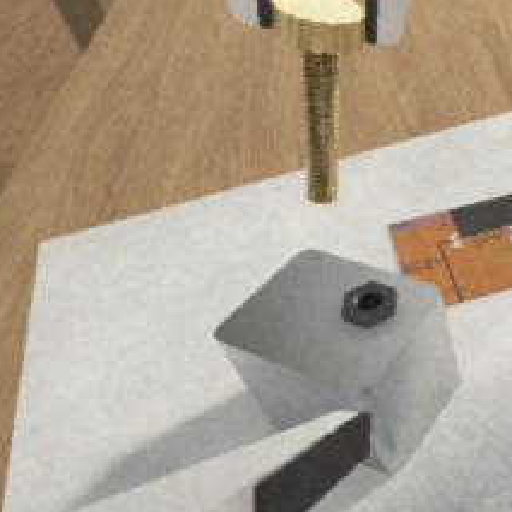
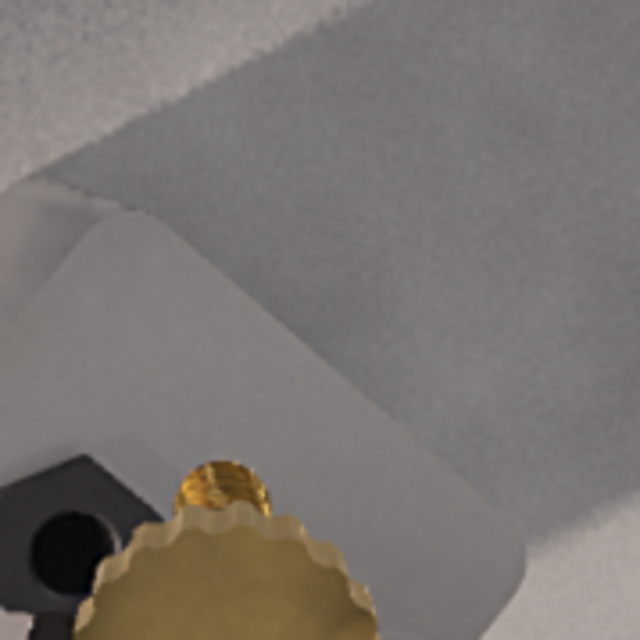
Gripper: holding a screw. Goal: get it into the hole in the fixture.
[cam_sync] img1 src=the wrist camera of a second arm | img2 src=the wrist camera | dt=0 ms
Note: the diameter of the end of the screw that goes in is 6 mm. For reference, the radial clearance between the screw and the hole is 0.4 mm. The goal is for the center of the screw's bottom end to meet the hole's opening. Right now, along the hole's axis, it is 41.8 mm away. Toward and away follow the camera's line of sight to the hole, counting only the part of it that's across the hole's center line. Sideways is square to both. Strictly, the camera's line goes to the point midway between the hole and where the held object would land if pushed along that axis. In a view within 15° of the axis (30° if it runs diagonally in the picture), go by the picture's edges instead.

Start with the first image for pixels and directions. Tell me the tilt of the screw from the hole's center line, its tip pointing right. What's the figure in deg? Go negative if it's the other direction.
-15.5

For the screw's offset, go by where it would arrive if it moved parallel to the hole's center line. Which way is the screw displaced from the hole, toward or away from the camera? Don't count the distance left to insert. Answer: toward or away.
toward
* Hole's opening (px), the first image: (368, 300)
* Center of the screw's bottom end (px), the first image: (322, 197)
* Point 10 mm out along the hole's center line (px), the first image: (358, 272)
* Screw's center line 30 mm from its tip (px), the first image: (320, 46)
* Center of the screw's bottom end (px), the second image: (222, 506)
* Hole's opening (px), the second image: (74, 555)
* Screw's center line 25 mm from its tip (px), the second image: (225, 615)
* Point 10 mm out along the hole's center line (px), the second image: (103, 587)
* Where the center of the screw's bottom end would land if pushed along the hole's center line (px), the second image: (74, 392)
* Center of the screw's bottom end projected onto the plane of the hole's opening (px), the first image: (373, 336)
